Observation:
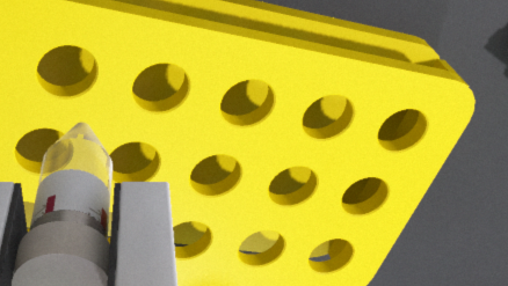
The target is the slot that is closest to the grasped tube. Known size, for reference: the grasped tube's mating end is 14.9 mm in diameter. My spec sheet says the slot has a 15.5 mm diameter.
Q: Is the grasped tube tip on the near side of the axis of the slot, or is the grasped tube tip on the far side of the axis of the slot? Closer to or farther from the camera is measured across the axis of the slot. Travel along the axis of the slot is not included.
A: near side
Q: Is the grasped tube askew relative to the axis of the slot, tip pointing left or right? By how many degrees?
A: 11° right
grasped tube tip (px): (82, 128)
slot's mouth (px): (66, 72)
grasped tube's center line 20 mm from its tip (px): (74, 186)
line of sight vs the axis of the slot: 32°
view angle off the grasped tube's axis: 37°
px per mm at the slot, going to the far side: 3.3
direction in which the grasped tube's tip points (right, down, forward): [0.00, -0.60, 0.80]
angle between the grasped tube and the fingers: 0°
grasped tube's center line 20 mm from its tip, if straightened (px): (93, 184)
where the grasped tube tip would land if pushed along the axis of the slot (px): (68, 61)
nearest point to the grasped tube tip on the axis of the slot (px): (80, 141)
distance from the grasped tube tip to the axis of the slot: 3.4 mm
